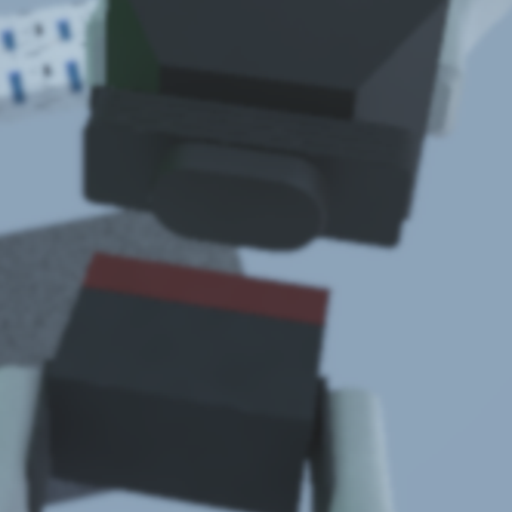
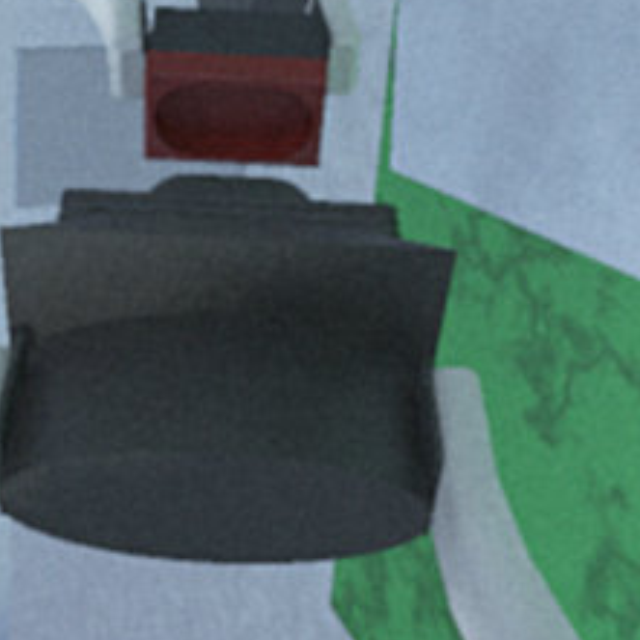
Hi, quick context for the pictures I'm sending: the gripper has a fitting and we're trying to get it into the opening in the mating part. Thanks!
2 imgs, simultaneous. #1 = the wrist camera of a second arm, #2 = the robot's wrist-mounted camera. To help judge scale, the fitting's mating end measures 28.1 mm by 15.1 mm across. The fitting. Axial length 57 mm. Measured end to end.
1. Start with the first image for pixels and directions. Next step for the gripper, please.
It's lined up and straight, so slide it straight in.
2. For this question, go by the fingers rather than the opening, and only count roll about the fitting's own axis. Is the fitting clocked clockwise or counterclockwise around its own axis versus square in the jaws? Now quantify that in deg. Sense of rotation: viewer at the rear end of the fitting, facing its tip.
0°
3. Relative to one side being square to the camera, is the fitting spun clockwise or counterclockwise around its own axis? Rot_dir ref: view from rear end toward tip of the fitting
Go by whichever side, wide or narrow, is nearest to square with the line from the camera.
Clockwise
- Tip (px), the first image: (234, 211)
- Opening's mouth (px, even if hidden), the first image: (207, 319)
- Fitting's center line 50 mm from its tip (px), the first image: (275, 47)
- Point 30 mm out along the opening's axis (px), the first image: (240, 189)
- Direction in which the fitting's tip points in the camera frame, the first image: [-0.20, 0.56, -0.81]
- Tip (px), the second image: (229, 209)
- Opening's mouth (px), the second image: (233, 122)
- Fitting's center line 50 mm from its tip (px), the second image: (216, 462)
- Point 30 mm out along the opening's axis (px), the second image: (228, 232)
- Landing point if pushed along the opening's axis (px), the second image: (233, 122)
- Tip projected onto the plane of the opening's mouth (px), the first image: (207, 319)
